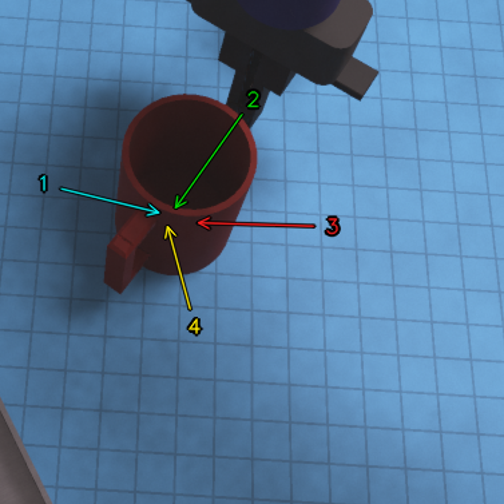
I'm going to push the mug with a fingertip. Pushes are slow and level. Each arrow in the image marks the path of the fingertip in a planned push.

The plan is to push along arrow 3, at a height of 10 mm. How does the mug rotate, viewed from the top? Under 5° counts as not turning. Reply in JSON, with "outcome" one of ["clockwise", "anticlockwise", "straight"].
{"outcome": "straight"}
